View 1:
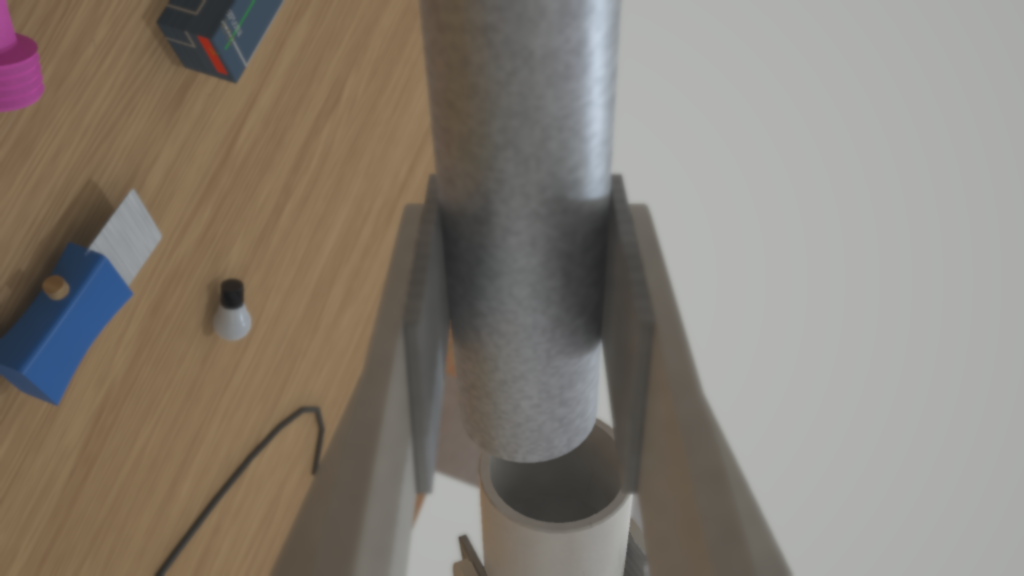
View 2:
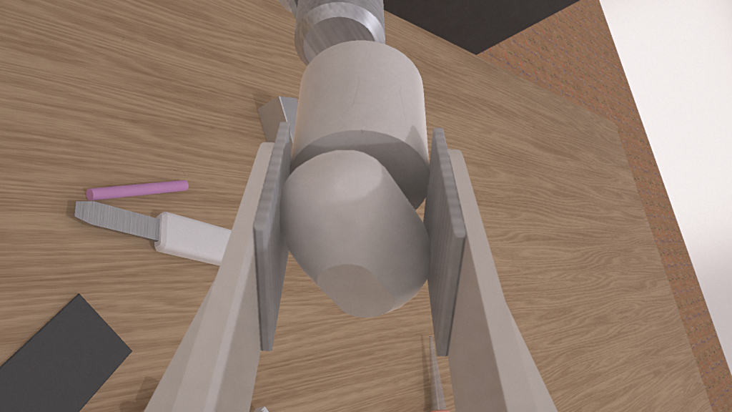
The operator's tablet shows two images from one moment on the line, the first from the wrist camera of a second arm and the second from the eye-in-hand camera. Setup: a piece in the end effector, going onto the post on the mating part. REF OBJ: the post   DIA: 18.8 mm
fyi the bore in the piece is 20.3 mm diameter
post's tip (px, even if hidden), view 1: [528, 415]
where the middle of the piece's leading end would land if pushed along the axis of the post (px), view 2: [361, 48]
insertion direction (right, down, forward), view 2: [-0.01, -0.76, 0.65]

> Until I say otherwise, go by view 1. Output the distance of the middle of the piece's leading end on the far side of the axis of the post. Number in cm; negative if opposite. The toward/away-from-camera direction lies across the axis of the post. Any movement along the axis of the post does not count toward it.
0.18

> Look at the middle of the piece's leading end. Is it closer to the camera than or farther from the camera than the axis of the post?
farther
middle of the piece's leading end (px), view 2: [361, 91]
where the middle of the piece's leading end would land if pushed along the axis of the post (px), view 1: [557, 405]
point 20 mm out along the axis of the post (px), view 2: [338, 113]
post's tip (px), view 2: [339, 48]
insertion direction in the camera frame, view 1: [-0.02, -0.74, -0.67]
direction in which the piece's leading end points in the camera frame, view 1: [-0.01, -0.77, -0.64]
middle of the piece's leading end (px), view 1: [556, 465]
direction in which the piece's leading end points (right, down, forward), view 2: [0.01, -0.74, 0.68]
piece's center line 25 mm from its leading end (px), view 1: [553, 560]

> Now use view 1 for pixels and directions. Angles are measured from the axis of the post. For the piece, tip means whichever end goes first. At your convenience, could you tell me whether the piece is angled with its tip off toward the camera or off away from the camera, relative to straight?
Away

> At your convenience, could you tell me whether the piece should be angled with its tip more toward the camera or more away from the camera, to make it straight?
Toward
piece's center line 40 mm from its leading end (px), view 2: [357, 259]

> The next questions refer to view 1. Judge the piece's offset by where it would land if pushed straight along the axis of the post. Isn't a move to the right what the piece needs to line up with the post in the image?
No

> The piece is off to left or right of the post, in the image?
Right
